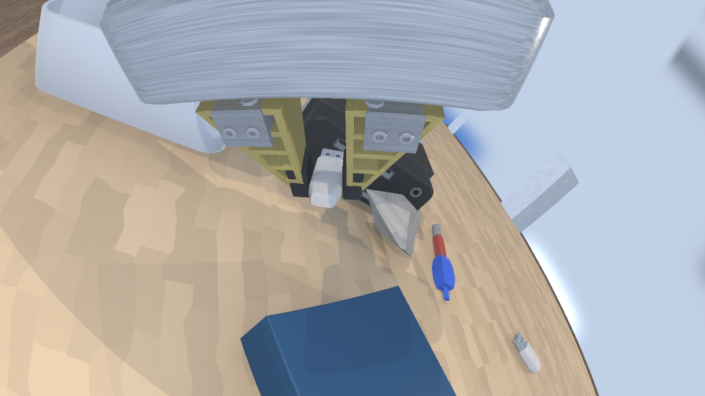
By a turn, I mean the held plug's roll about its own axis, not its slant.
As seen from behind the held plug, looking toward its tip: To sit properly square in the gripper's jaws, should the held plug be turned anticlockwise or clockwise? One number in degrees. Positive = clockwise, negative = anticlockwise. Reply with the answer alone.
-8

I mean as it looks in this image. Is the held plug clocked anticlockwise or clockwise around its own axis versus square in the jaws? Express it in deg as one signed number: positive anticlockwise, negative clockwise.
-8
